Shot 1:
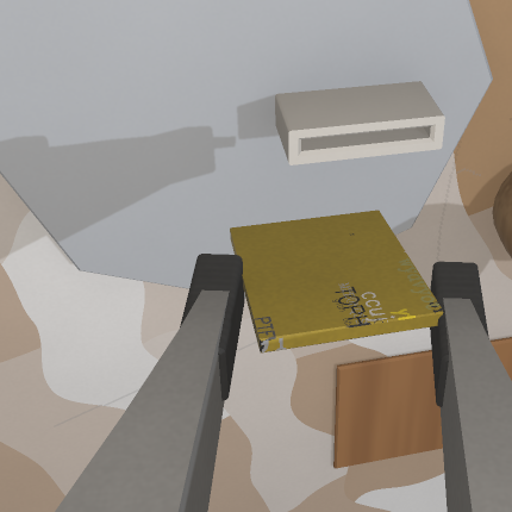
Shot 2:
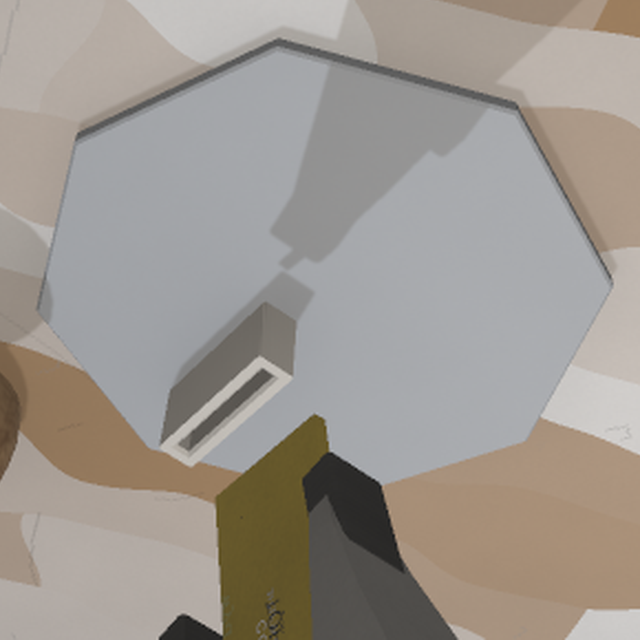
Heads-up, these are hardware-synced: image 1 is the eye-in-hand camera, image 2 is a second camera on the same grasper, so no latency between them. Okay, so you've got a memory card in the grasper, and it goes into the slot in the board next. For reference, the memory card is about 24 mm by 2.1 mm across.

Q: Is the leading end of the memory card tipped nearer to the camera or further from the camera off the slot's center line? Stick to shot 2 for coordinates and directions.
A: nearer
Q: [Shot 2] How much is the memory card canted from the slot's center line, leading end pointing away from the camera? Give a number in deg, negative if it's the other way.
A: -6
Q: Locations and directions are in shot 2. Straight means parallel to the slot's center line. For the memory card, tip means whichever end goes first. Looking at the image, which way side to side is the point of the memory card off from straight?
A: Left
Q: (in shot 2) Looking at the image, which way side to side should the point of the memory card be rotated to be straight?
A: Right
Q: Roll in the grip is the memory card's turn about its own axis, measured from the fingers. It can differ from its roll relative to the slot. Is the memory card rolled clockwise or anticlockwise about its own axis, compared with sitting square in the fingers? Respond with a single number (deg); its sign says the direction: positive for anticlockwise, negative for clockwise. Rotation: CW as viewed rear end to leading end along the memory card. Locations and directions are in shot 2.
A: 3
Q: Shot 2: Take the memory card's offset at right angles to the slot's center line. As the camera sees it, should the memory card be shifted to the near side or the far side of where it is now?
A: the far side
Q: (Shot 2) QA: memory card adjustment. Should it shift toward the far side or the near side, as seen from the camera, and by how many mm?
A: Far side, 14 mm
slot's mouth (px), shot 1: (367, 140)
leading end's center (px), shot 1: (305, 224)
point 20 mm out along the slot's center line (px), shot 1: (399, 202)
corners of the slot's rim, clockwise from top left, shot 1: (301, 141), (431, 127), (430, 139), (301, 153)
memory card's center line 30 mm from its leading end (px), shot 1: (350, 324)
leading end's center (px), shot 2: (268, 458)
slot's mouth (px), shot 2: (223, 413)
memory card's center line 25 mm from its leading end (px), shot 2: (283, 613)
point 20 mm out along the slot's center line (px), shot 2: (211, 506)
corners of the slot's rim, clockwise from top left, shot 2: (176, 447), (262, 370), (273, 378), (188, 454)
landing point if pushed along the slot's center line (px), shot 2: (276, 359)
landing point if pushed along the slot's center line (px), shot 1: (281, 153)
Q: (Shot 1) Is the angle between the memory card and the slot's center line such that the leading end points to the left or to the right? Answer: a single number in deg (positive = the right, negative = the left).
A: -3
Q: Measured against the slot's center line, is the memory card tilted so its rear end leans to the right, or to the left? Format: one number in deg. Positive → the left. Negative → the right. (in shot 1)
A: -3
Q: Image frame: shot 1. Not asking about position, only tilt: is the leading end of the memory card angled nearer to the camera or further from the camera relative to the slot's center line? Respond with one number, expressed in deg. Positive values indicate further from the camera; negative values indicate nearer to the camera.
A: 10
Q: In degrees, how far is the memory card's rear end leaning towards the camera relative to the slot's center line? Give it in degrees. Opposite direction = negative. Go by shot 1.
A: 10
